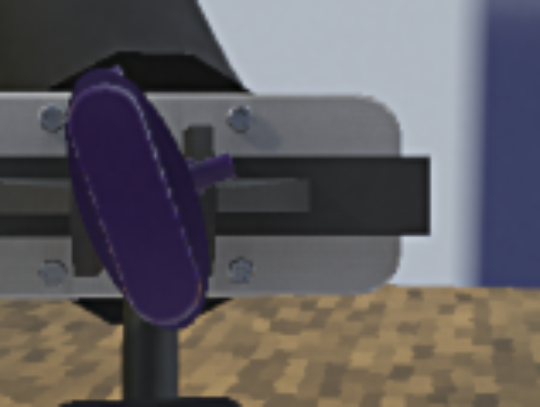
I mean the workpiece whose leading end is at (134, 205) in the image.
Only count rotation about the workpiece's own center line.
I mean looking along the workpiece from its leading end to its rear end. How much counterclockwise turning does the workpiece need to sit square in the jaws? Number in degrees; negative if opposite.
-19
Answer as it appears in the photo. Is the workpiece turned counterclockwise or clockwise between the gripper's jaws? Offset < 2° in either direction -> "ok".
Counterclockwise
